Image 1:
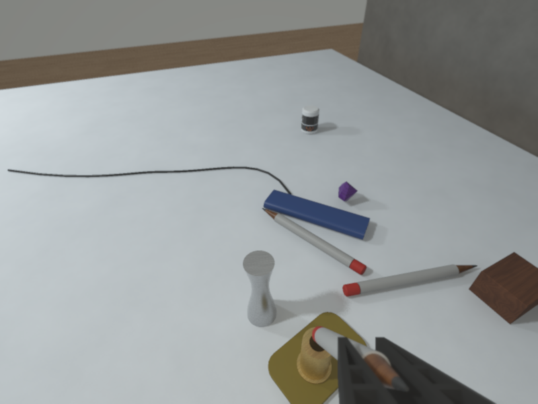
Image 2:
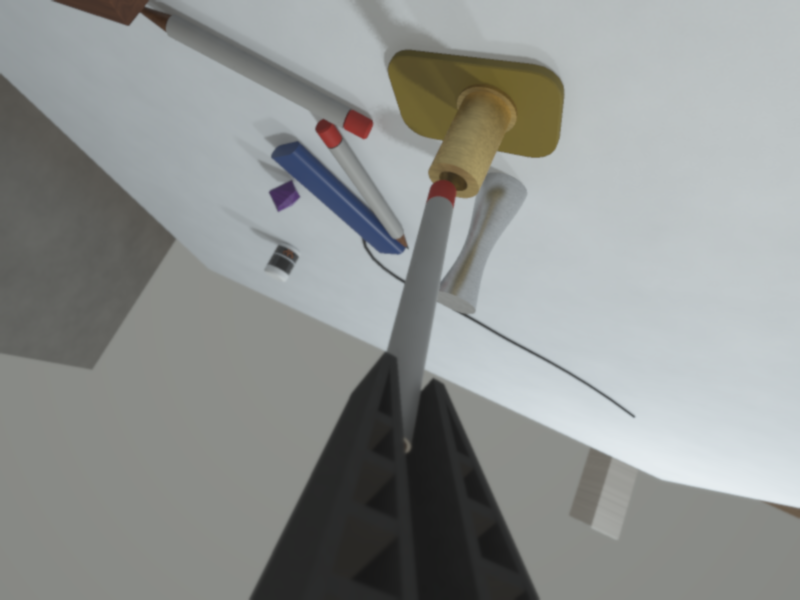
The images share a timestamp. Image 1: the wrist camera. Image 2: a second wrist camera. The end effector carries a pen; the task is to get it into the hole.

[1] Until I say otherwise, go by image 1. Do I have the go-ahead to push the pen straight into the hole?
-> No. Tilt the pen's rear end 10° left and 30° away from the camera, pivoting on its leading end. Shift the pen 3.6 mm towards the camera. Then guide it straight in.
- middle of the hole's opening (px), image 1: (318, 342)
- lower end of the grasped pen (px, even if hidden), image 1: (319, 334)
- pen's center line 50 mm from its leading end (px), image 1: (336, 345)
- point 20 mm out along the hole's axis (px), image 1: (321, 327)
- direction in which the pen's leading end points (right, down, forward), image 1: [0.00, 0.31, 0.95]
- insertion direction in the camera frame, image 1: [0.02, 0.76, 0.65]
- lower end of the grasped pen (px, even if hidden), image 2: (443, 190)
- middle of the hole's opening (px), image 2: (453, 181)
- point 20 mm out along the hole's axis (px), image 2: (432, 225)
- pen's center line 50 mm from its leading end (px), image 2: (424, 275)
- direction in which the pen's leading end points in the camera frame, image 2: [0.19, -0.68, 0.71]
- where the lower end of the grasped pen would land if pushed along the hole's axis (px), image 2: (446, 183)
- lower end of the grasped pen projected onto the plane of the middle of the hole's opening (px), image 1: (319, 337)
